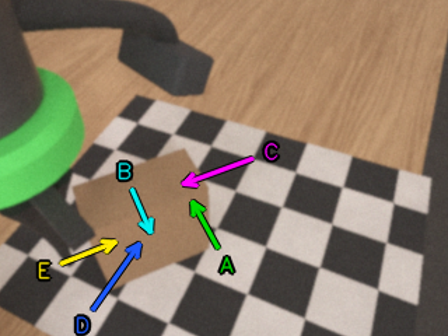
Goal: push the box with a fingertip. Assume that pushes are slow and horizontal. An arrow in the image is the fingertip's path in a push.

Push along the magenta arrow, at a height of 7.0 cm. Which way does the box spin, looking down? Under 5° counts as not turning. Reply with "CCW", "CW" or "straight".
straight

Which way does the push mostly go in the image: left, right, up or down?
left

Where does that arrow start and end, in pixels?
From (251, 158) to (184, 183)
